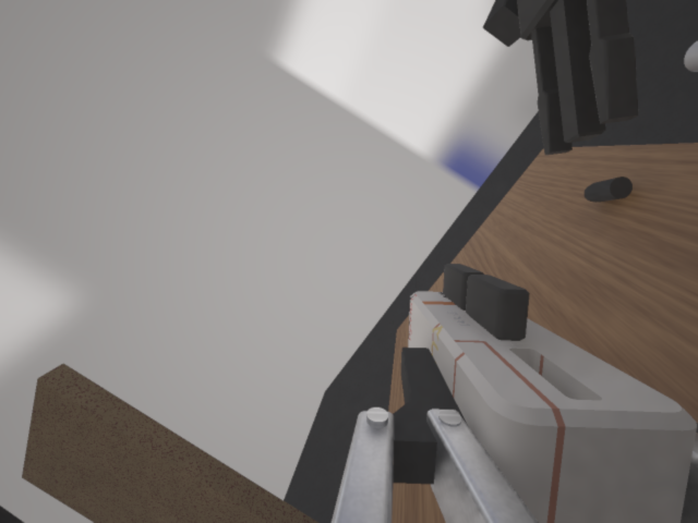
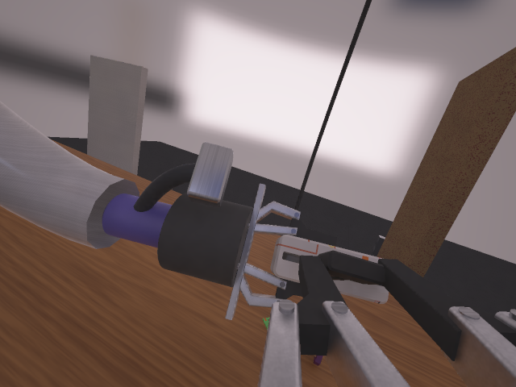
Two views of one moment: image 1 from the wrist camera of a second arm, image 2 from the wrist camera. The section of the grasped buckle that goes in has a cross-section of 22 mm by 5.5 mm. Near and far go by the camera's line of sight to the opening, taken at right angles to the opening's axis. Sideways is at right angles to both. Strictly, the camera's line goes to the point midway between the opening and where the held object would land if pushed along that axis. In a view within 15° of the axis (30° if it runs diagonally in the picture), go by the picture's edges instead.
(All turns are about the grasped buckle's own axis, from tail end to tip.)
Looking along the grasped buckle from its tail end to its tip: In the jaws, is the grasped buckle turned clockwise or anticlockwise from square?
clockwise
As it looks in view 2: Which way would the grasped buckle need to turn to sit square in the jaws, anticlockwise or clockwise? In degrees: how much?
anticlockwise, 12 deg
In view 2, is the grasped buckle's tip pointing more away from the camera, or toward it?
away
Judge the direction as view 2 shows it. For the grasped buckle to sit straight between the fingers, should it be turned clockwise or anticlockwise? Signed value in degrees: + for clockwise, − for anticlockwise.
-12
